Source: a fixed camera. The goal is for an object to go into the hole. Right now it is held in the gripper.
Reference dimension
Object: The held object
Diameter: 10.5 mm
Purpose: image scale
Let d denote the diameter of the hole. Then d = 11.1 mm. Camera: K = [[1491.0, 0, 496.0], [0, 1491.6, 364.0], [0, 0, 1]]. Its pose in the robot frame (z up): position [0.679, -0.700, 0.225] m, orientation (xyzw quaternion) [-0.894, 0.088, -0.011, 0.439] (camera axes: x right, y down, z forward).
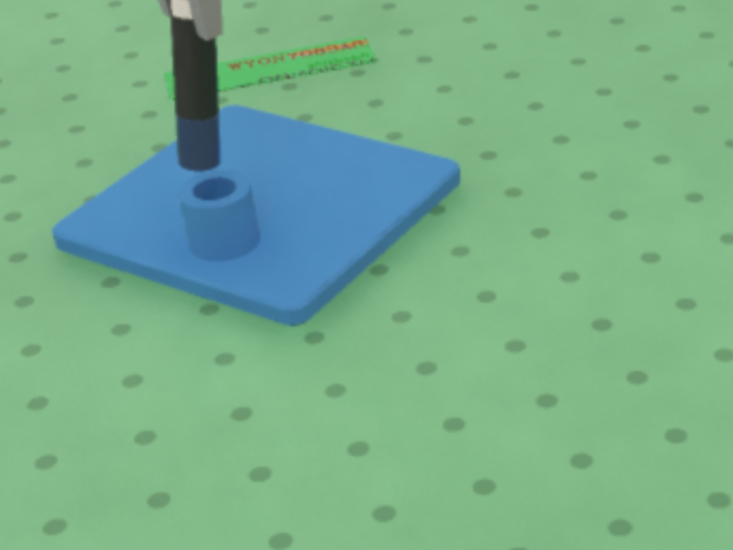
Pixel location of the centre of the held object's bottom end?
(199, 163)
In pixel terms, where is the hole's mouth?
(214, 188)
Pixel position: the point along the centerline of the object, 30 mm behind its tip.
(194, 47)
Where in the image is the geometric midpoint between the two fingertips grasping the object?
(192, 23)
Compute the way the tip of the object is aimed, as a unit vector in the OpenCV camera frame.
[-0.07, 0.84, 0.54]
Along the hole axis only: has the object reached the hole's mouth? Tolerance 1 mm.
No
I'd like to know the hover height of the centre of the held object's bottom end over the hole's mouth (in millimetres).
8.1 mm
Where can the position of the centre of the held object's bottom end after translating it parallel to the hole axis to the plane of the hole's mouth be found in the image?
(205, 191)
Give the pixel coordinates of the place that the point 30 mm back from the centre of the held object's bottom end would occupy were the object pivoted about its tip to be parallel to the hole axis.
(176, 52)
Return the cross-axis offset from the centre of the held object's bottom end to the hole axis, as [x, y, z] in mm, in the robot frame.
[2.3, 0.6, 0.0]
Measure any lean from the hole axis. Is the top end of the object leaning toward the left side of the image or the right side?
Right side
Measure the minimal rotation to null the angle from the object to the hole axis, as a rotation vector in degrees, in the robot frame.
[4, -8, 0]
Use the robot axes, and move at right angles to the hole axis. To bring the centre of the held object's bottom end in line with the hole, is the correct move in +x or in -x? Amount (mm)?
+x, 2.3 mm
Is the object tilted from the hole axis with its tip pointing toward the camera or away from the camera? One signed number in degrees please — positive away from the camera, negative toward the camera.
-3
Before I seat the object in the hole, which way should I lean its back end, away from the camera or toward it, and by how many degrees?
Toward the camera, by 3 degrees.
